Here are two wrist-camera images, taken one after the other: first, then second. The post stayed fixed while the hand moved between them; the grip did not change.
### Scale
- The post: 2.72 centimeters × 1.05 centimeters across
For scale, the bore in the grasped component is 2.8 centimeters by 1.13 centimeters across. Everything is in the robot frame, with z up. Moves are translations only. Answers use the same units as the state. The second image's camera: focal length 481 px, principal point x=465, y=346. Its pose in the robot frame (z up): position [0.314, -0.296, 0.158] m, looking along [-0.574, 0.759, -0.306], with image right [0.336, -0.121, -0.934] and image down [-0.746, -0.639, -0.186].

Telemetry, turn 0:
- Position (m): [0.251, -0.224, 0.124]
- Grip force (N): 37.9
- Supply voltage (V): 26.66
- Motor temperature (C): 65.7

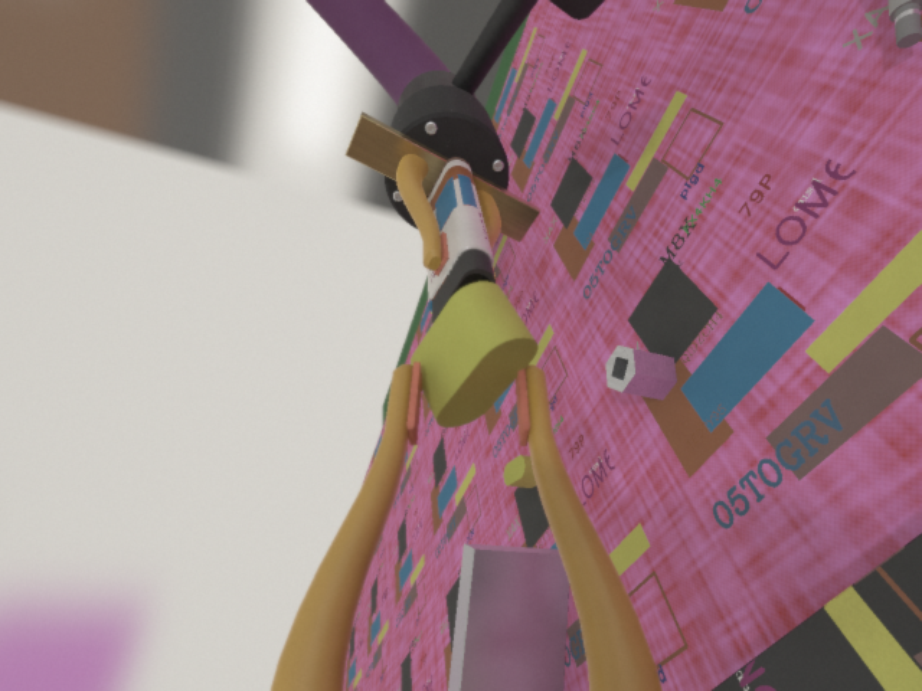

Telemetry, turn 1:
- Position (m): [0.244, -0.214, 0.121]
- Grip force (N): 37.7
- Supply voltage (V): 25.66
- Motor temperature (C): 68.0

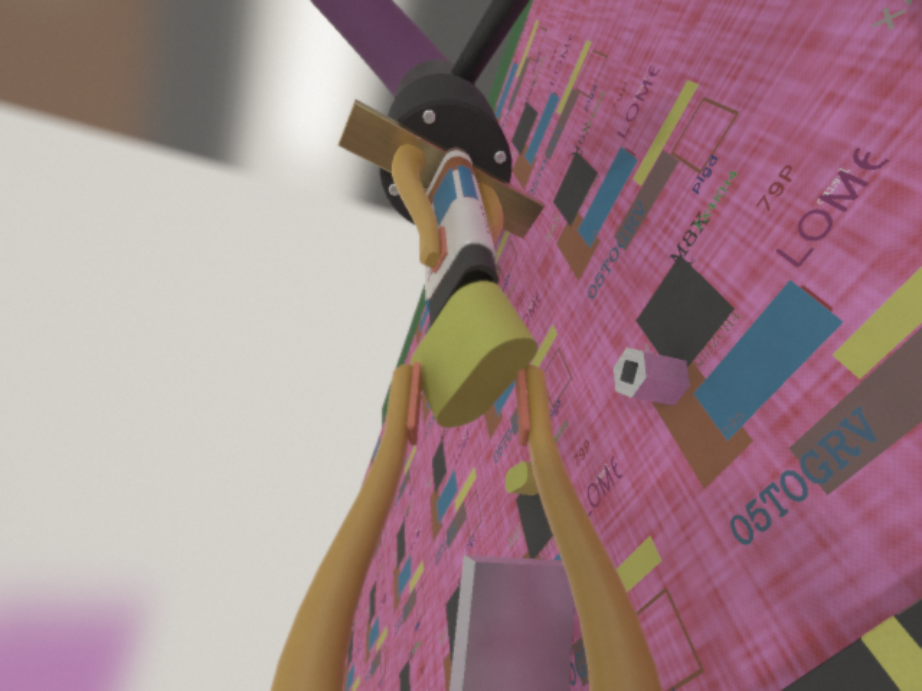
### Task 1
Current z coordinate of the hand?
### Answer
0.121 m
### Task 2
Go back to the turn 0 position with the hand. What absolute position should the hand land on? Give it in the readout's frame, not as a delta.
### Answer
[0.251, -0.224, 0.124]
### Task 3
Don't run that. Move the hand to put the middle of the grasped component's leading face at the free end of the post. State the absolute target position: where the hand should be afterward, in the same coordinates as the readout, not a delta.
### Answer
[0.242, -0.199, 0.116]
